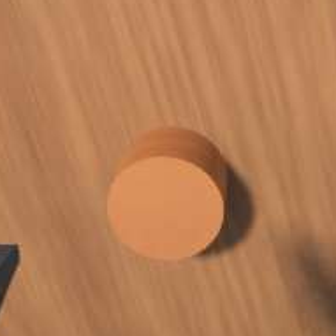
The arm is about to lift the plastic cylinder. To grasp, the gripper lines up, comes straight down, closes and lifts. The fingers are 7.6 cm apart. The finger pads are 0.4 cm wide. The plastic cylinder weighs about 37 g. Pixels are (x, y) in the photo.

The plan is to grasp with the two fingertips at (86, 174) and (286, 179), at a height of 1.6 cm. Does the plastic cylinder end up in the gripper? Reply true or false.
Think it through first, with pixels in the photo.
Way in: clear.
The fingers overlap it by 1.3 cm from their tips.
Width at the pads: 4.2 cm
Once gripped, the pads press on it about 10° from head-on.
Weight: about 37 g
Center of mass: (169, 192), 0.8 cm horizontally from the middle of where it's gripped
The pads can hold that.
Answer: true
